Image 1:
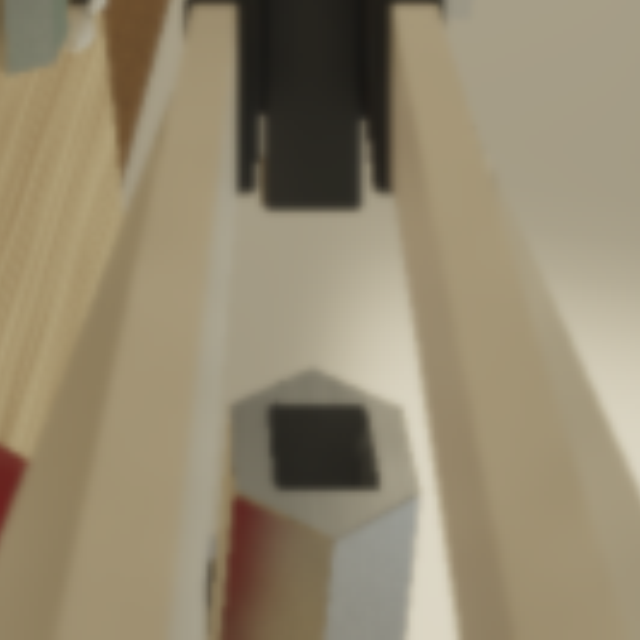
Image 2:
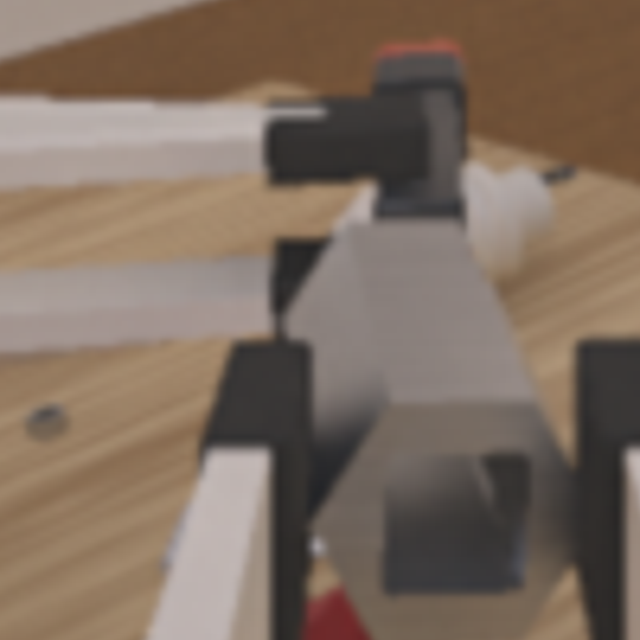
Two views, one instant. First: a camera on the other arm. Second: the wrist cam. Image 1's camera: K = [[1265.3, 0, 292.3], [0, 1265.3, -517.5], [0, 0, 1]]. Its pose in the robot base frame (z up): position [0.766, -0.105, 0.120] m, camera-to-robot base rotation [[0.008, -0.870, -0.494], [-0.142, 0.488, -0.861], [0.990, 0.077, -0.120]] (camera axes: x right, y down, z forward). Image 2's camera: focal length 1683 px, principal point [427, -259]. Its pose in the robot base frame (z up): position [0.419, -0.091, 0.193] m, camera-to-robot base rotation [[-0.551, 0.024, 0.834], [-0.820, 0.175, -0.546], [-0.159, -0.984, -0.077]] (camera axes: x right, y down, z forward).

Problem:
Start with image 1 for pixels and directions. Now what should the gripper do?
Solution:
Tilt the held part's back end 5° right and 7° closer to the camera, pivoting on its leading end. Twist it 5° counterclockwise, as seen from its back end. Shift the held part 1.3 mm left and 2.7 mm farther from the camera. Then slide it straight on.
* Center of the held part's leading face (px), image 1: [322, 445]
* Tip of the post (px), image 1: [311, 190]
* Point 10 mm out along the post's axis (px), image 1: [311, 271]
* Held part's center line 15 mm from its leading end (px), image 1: [311, 559]
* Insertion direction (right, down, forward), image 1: [0.00, -1.00, 0.06]
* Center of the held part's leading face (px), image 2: [397, 315]
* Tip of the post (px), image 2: [421, 250]
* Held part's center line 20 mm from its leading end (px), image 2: [420, 394]
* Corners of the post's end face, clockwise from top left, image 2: [378, 211], [460, 207], [463, 289], [381, 293]
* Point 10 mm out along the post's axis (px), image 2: [421, 273]
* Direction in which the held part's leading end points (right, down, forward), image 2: [-0.13, -0.08, 0.99]
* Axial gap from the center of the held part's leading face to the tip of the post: 29.3 mm
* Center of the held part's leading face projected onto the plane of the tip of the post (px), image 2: [400, 242]
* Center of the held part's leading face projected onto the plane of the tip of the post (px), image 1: [321, 201]
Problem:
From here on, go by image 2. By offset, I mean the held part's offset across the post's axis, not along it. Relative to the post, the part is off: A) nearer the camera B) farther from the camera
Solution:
A
